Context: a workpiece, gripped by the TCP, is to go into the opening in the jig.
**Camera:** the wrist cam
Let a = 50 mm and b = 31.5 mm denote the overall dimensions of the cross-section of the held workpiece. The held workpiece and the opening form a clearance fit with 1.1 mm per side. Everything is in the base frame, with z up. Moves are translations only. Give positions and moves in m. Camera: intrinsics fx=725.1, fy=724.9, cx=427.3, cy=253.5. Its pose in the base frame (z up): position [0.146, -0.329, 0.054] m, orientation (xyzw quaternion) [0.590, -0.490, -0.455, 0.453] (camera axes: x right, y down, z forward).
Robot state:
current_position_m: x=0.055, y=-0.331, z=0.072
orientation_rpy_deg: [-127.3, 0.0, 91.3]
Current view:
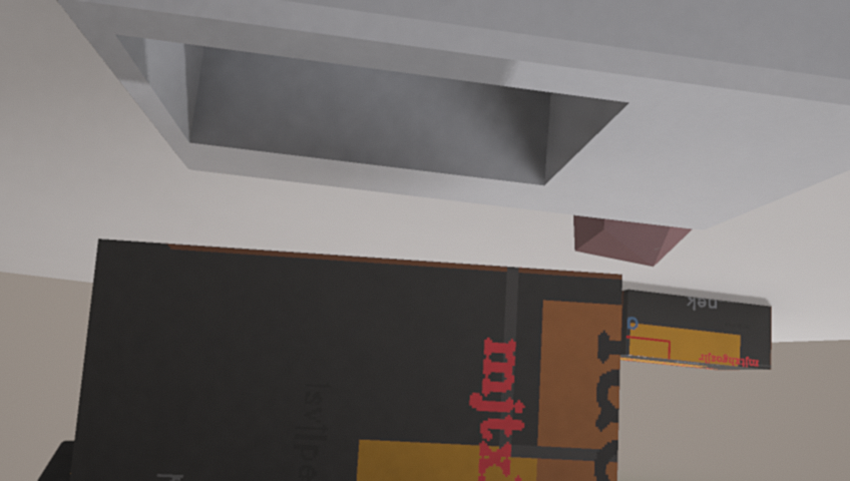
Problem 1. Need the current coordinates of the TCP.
x=0.055, y=-0.331, z=0.072
